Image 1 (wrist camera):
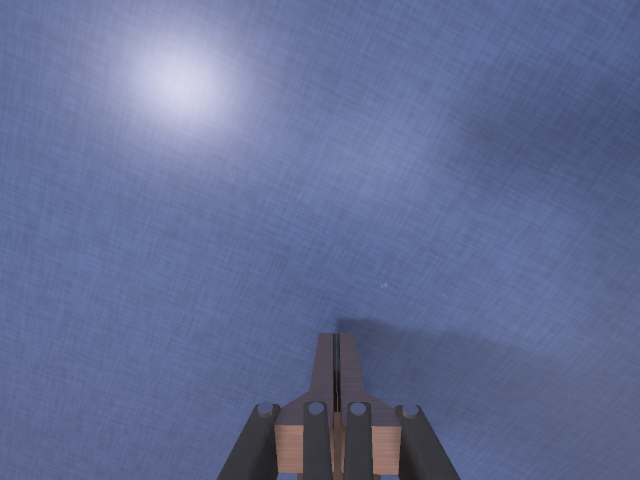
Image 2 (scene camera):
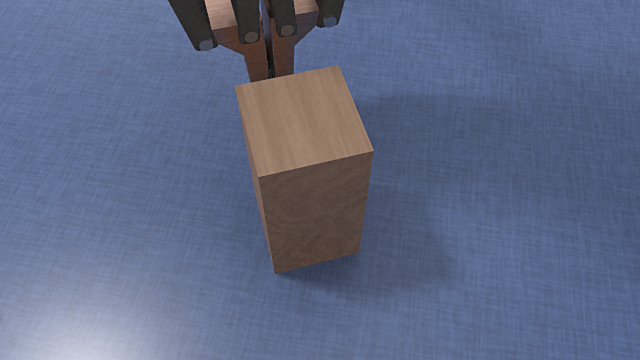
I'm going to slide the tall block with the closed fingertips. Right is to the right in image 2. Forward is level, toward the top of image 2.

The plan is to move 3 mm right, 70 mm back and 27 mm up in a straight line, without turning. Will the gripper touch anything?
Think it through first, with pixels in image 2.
Path of the gripper's tip: [270, 93] to [260, 208]
Height above the table: 16 mm to 43 mm
After 29 mm, a finger hits the tall block at [248, 84].
Answer: Yes.
